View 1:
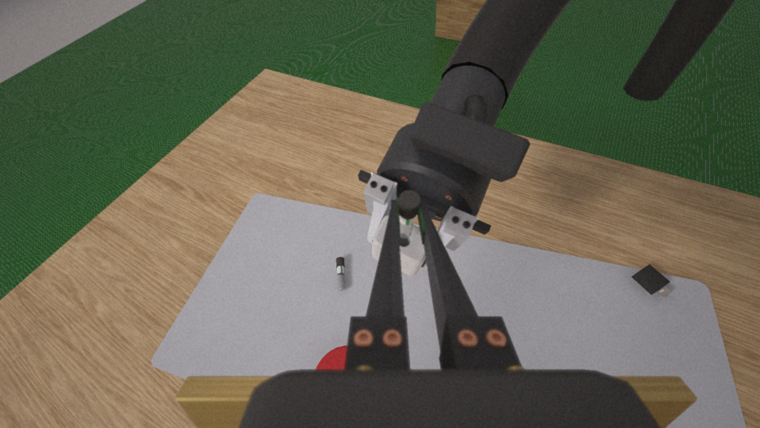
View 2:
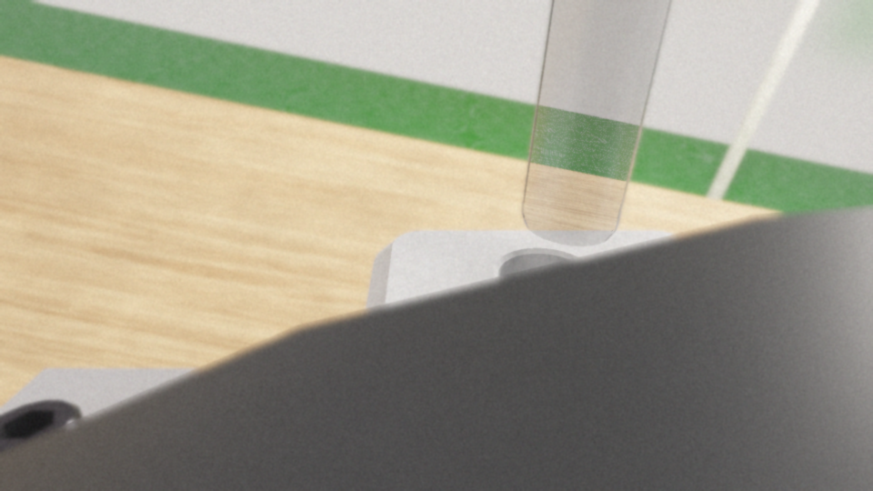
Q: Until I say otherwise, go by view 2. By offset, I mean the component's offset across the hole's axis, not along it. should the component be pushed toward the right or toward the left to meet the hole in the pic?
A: toward the left
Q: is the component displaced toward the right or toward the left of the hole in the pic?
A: toward the right
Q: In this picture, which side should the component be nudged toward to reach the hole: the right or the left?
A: It should be nudged toward the left.
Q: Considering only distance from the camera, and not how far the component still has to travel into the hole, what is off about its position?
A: It is too close to the camera
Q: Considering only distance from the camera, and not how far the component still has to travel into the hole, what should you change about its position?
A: Move it farther from the camera
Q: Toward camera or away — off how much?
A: 1.8 mm toward the camera.
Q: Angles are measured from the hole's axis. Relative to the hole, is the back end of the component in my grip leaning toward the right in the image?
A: Yes
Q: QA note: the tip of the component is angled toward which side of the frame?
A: Left
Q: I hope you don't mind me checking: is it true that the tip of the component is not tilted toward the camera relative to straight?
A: No
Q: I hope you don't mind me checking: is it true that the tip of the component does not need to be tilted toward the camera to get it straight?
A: Yes
